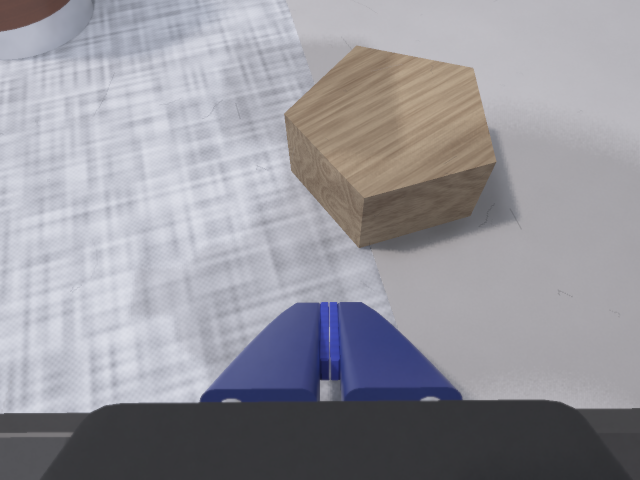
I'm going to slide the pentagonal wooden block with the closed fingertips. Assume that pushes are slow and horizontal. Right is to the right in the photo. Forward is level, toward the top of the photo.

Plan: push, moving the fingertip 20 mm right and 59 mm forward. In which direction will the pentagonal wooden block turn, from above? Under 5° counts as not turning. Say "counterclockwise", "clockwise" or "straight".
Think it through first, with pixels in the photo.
The push goes from (329, 310) to (383, 154).
In the photo, it goes mostly up.
The center of mass is at (389, 143). Projected to the push's height, it's at (390, 133).
The push's line passes through the center of mass.
Pushing up, through the center of mass, slides it with almost no turn.
Answer: straight
